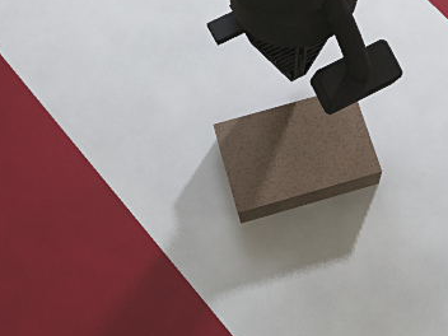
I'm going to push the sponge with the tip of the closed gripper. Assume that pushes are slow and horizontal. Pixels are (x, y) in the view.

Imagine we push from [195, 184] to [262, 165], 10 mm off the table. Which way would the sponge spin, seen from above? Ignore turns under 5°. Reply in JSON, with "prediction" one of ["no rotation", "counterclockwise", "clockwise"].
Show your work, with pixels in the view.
In the view, it goes mostly right.
The center of mass is at [296, 154].
The push's line passes through the center of mass.
Pushing right, through the center of mass, slides it with almost no turn.
Answer: {"prediction": "no rotation"}
